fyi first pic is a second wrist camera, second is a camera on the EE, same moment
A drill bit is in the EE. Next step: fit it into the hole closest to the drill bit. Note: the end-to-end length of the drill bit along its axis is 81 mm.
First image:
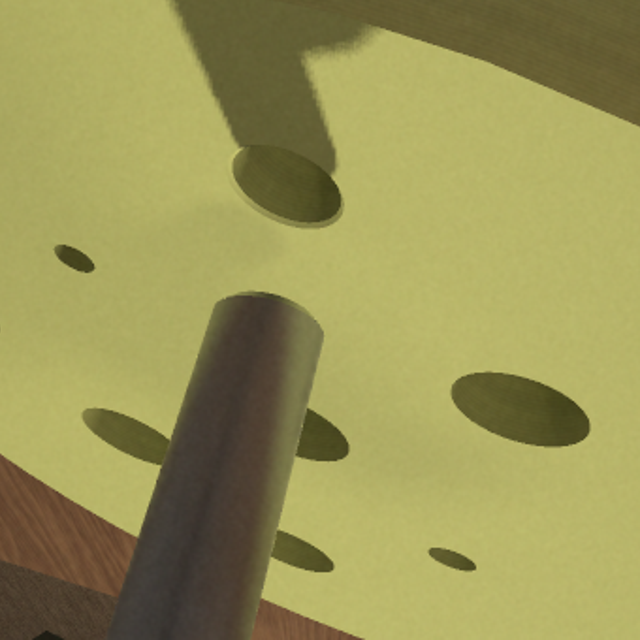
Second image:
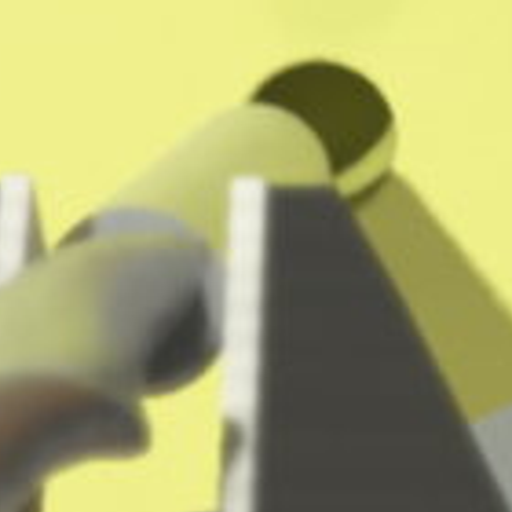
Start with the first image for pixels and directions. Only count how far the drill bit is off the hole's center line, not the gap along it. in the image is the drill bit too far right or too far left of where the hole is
too far right

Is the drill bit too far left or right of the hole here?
right

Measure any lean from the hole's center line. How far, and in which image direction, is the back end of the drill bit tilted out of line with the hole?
7.6° to the right

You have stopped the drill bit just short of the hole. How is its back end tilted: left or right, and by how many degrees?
Right, 7.6°
